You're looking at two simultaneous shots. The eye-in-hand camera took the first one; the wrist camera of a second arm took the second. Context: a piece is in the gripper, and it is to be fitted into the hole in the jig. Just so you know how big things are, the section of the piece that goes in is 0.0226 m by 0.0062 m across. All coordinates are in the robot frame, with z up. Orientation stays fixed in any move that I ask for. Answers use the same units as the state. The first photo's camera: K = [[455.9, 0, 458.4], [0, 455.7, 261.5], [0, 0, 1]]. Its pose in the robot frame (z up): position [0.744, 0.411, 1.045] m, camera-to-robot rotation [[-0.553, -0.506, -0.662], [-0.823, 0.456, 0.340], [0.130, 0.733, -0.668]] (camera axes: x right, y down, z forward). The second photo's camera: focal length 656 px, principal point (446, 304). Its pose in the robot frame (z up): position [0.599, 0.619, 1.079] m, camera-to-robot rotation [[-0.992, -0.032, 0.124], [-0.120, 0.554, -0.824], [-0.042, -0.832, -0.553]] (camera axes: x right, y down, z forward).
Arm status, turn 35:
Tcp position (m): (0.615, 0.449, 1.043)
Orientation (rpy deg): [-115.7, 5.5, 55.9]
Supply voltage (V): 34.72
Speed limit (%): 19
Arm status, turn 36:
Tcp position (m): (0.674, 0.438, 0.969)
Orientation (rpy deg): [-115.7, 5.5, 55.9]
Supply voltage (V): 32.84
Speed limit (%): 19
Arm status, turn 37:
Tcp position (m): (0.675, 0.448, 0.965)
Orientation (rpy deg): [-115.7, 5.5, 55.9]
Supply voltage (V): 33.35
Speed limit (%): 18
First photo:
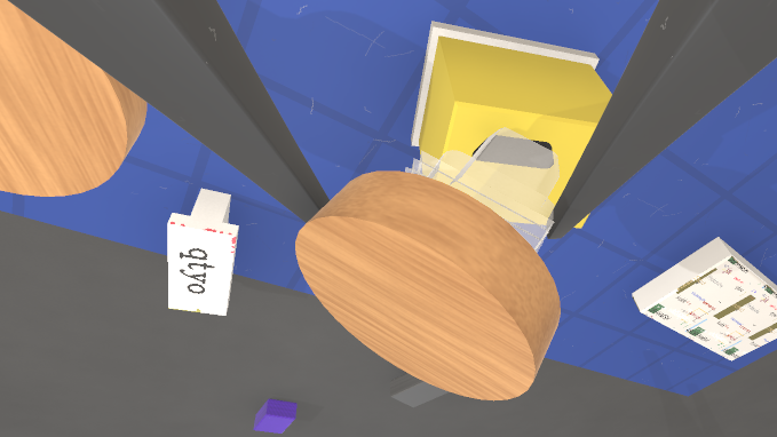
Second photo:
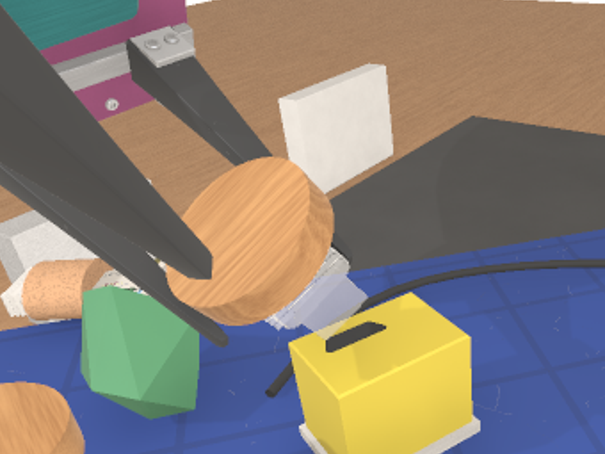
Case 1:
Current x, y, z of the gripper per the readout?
(0.675, 0.448, 0.965)

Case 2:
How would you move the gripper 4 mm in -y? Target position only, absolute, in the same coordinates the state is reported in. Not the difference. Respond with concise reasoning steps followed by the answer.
Now at (0.675, 0.448, 0.965)
Move by (0.000, -0.004, 0.000)
x: 0.675 + 0.000 = 0.675
y: 0.448 - 0.004 = 0.444
z: 0.965 + 0.000 = 0.965
So: (0.675, 0.444, 0.965)

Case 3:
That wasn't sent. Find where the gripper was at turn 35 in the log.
(0.615, 0.449, 1.043)

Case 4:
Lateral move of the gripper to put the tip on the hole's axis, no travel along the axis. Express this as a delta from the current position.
(-0.004, 0.004, 0.000)
